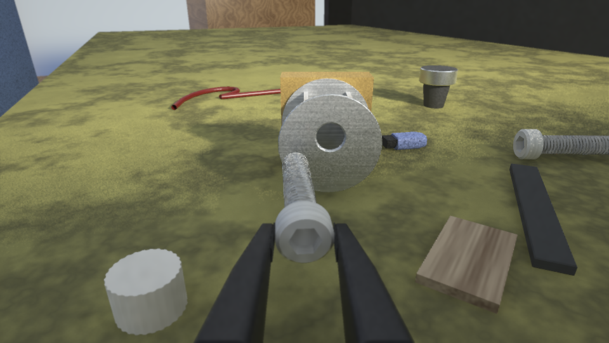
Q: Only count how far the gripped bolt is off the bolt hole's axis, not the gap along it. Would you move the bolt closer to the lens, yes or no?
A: Yes
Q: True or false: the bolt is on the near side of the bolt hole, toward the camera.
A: False
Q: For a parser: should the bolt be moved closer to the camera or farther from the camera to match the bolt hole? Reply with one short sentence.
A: It should be moved closer to the camera.
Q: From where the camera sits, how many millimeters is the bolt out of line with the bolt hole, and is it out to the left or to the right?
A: 22.3 mm, to the left
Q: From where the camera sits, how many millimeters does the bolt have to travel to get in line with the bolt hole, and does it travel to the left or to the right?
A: 22.3 mm, to the right
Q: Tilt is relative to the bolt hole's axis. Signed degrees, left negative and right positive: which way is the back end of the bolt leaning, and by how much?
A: +4.3°
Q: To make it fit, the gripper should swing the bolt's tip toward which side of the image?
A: Right
